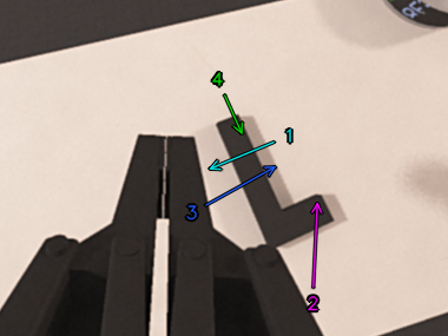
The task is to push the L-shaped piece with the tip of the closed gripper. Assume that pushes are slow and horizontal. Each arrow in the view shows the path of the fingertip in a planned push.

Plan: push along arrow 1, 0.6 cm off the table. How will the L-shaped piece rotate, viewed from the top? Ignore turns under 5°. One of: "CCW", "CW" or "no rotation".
CCW
